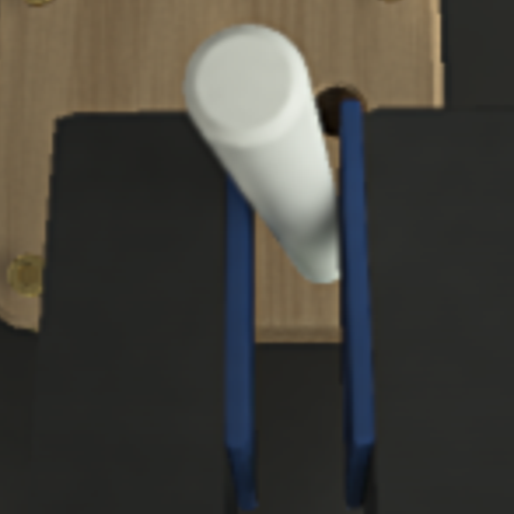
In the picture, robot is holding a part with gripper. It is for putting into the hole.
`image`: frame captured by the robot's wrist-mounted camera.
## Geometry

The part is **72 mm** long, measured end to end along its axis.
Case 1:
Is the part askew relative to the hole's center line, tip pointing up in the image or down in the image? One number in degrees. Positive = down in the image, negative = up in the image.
0

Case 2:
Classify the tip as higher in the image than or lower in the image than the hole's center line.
Lower

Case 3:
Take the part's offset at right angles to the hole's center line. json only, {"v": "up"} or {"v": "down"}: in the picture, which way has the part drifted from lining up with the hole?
{"v": "down"}

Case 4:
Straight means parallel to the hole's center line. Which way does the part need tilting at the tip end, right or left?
Left

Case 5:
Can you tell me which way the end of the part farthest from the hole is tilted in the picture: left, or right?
Left
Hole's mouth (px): (336, 110)
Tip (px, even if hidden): (322, 256)
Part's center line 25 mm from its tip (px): (307, 223)
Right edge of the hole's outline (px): (362, 110)

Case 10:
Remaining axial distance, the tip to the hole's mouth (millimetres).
Hard to tell from nearly end-on: probably 10 to 26 mm. A side view would help.
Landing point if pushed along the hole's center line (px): (319, 271)
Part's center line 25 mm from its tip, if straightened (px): (327, 223)
